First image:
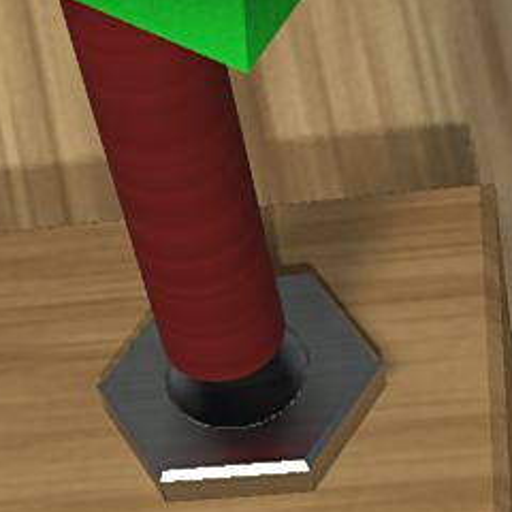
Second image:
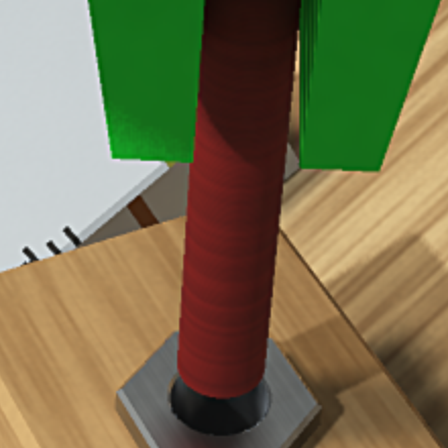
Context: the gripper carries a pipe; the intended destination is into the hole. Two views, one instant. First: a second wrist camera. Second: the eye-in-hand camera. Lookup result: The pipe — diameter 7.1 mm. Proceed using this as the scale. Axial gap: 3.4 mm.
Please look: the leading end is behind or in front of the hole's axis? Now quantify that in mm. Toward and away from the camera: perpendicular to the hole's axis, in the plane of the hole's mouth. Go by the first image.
0.1 mm behind
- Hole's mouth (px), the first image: (237, 370)

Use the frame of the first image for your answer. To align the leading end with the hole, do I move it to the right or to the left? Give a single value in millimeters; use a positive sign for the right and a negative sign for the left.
0.2
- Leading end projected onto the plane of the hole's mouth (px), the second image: (218, 394)
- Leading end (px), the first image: (223, 332)
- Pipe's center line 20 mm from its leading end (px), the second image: (236, 179)
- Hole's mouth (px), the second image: (219, 396)
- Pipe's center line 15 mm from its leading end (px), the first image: (174, 147)
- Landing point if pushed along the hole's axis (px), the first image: (233, 370)
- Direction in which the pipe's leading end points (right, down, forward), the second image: [-0.07, 0.79, 0.60]
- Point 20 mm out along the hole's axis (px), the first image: (171, 125)
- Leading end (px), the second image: (221, 364)
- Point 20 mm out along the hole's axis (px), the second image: (234, 214)
